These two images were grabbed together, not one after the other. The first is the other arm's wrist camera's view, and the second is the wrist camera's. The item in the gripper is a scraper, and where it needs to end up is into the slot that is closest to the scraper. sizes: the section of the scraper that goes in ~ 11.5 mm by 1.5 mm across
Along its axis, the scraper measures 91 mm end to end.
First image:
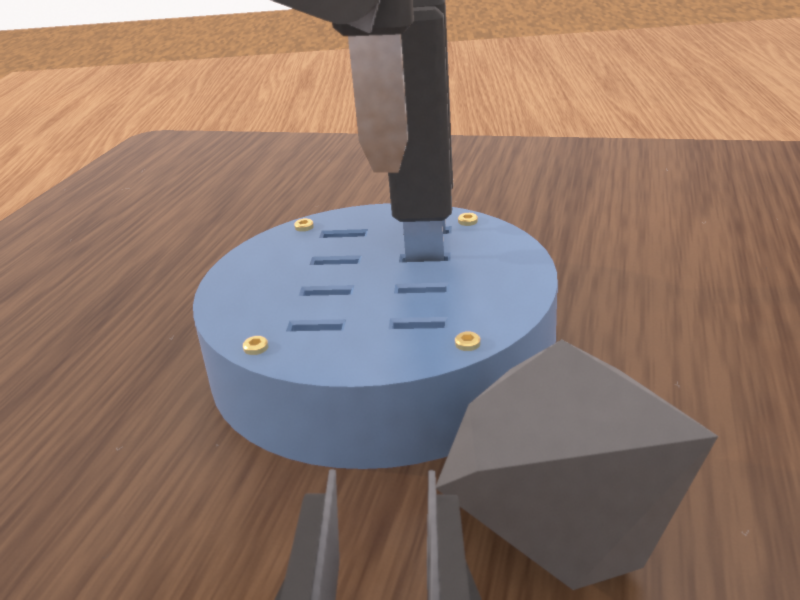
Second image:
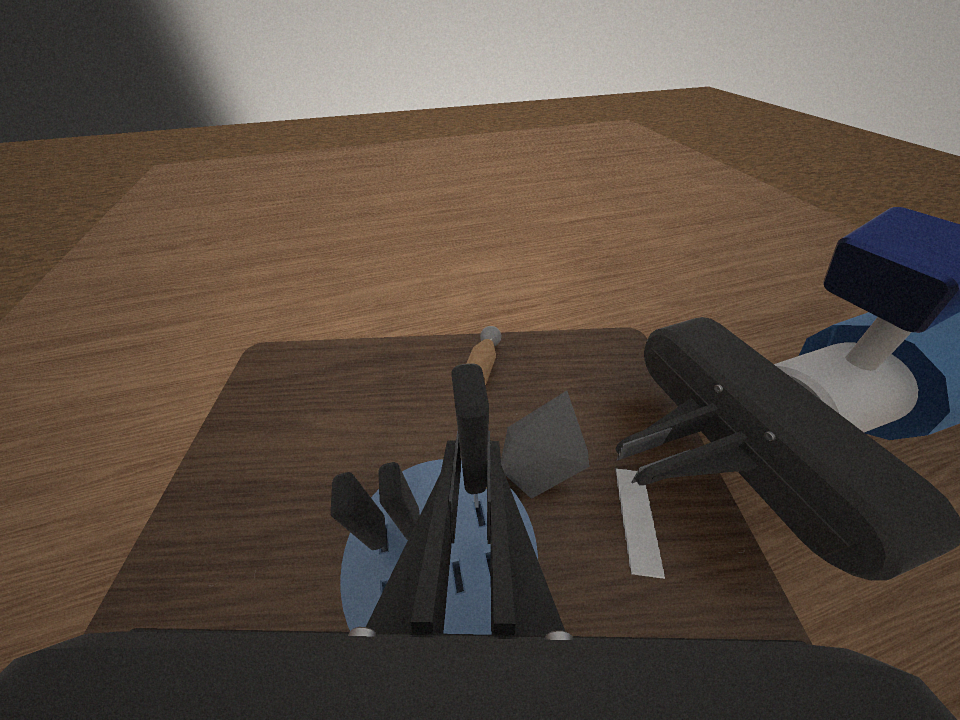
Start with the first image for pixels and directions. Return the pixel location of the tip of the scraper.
(386, 171)

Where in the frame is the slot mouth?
(418, 323)

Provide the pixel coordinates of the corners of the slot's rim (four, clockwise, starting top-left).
(393, 319), (444, 318), (444, 326), (391, 327)

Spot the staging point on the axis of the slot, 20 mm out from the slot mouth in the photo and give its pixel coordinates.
(413, 255)

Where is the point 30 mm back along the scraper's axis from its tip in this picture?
(375, 44)

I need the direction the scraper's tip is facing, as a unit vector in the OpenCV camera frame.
[0.07, 0.86, 0.51]

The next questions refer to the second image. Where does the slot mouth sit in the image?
(479, 512)

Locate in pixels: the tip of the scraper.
(475, 500)

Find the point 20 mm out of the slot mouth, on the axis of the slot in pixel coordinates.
(479, 501)

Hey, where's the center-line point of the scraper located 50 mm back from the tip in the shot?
(472, 453)

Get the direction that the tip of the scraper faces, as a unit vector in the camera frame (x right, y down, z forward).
[0.01, 0.65, 0.76]

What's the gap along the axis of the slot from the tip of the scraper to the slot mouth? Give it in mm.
41.0 mm

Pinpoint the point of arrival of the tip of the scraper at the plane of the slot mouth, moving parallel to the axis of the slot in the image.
(476, 524)

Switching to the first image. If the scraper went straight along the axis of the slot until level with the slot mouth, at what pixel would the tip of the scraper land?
(398, 317)

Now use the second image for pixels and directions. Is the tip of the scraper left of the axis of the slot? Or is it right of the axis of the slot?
left

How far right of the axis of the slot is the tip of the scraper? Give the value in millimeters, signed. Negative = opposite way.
-2.1

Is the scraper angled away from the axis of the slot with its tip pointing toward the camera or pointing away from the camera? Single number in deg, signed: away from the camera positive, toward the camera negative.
0

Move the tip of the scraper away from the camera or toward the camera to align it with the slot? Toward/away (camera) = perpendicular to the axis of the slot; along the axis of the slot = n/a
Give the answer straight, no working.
away

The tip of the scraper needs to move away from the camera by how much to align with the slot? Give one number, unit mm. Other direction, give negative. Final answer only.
+5.9

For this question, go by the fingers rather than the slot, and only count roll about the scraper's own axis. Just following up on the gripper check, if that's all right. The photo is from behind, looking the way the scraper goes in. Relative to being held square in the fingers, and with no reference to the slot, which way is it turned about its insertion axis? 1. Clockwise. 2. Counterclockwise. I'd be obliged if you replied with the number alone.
2

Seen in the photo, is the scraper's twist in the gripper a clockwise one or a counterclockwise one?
It's a counterclockwise twist.

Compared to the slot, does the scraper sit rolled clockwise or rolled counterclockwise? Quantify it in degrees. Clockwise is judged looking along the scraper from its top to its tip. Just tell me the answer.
clockwise, 5°

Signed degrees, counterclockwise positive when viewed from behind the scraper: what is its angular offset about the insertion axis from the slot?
-5

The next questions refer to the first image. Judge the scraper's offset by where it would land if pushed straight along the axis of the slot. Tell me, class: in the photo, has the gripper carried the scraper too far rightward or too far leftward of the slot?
It has carried it too far leftward.

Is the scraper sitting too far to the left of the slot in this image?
Yes
